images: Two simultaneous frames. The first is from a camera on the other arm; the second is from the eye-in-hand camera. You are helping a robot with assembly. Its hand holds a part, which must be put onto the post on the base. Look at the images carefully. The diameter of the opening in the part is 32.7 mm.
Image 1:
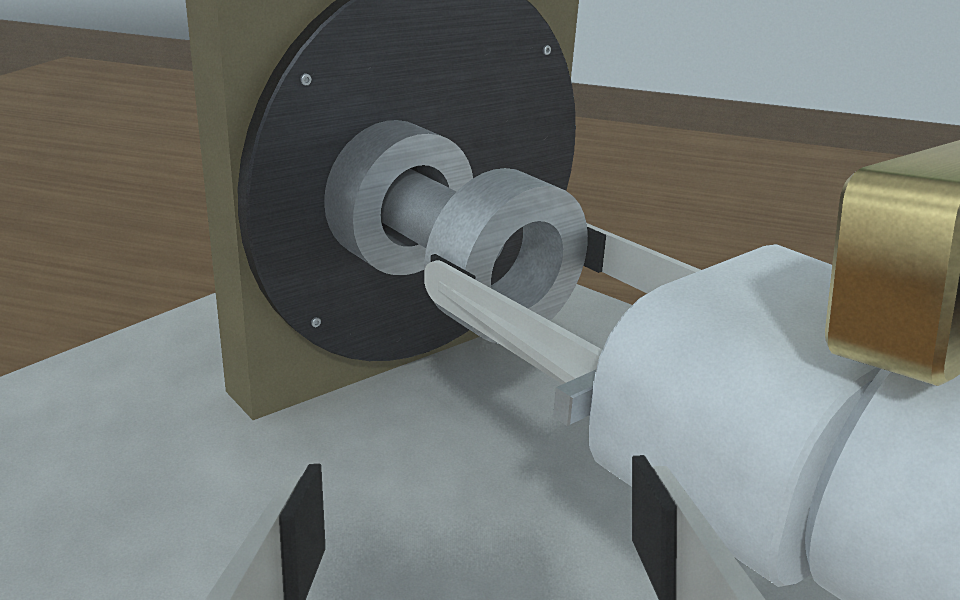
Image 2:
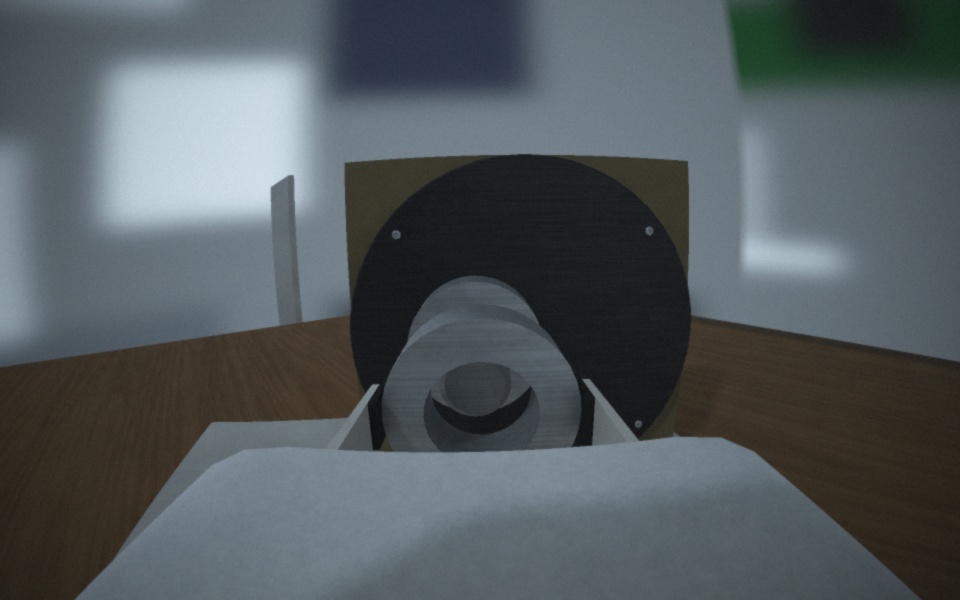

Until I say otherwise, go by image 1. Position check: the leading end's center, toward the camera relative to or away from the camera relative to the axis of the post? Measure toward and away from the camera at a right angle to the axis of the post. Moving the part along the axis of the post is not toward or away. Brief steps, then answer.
Image 1: leading end at (488,246), post at (484,243)
Image 2: leading end at (481,389), post at (475,385)
Let g be the gap along the axis, d the offset away from image 1's camera, and s the offset downward in image 1
s ≈ 0.1 mm
In image 1 it looks 1.8 mm out along the axis: 0.73 g + 0.69 d = 1.8
In image 2 it looks 1.9 mm across the axis (right is positive): 0.85 d - 0.53 s = 1.9
Solving: g = 0.3 mm, d = 2.3 mm
So: away

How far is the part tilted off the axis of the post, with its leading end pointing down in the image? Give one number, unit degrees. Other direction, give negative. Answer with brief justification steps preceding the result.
Leading end at (488,246)
20 mm back along its center line: (526,266)
If it were straight, that would be at (526,266)
The difference has a component of 0.1 px up in the image
At about 2.98 px/mm, that's 0.1 / 2.98 = 0.0 mm
Its back end leans asin(0.0 / 20) = 0° that way
So: 0
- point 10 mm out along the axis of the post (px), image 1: (503,253)
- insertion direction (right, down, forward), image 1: [-0.63, -0.39, 0.67]
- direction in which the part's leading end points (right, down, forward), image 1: [-0.63, -0.39, 0.67]
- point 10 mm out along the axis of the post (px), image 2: (474,397)
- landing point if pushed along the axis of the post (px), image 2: (481,389)
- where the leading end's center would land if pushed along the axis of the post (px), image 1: (488,245)

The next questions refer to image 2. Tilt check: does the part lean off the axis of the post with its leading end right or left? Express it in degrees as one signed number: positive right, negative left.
0
